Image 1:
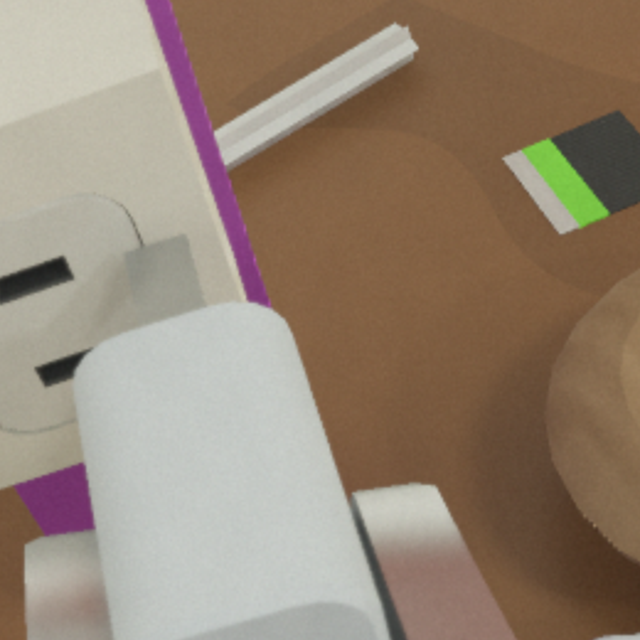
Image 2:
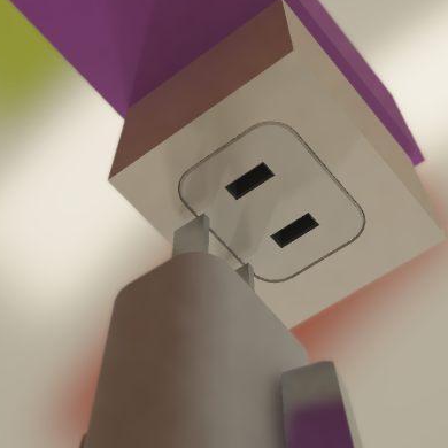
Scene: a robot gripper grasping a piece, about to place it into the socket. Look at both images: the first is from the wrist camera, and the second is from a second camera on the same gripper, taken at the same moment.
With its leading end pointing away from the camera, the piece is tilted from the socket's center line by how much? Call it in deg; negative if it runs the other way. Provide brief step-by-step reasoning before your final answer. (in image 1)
If it were straight, the piece would be seen about 42° from end-on
It's seen about 42° from end-on
Its back end leans 42 - 42 = 0°
Answer: 0
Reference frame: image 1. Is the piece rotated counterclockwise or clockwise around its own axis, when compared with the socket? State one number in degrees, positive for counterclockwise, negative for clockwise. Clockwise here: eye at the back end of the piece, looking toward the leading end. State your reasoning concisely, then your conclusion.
Across its leading end, its midline runs from (142, 302) to (202, 283)
Matched to the socket, that would run from (142, 303) to (202, 282)
So it's rolled about 2° clockwise
Answer: -2
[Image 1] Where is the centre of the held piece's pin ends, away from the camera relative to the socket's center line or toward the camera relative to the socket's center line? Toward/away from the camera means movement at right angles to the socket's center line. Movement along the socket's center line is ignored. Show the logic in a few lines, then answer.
Image 1: leading end at (172, 293), socket at (53, 324)
Image 2: leading end at (214, 248), socket at (272, 206)
Let g be the gap along the axis, d the offset away from image 1's camera, and s the offset to the right in image 1
s ≈ 12.3 mm
In image 1 it looks -1.4 mm out along the axis: 0.67 g + 0.74 d - 0.05 s = -1.4
In image 2 it looks 6.1 mm out along the axis: 0.59 g - 0.75 d + 0.29 s = 6.1
Solving: g = 1.4 mm, d = -2.3 mm
Answer: Toward
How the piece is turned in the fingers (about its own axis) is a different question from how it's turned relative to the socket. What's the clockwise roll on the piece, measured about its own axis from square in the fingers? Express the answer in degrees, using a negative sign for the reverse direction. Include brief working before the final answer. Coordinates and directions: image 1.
Across its leading end, its midline runs from (142, 302) to (202, 283)
Square in the fingers, that would run from (141, 297) to (203, 289)
So it's rolled about 13° counterclockwise
Answer: -13
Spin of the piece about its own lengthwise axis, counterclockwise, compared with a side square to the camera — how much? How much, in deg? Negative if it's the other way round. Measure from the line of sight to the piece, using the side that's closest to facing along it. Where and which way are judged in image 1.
4
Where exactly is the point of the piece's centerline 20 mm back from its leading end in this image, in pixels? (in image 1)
(208, 439)
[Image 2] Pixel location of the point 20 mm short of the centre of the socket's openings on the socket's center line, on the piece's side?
(281, 292)
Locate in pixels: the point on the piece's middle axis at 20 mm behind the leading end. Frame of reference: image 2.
(212, 340)
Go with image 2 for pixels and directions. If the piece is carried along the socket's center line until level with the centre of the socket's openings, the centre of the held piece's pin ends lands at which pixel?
(214, 243)
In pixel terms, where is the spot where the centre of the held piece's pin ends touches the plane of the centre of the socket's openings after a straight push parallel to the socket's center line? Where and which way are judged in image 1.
(170, 284)
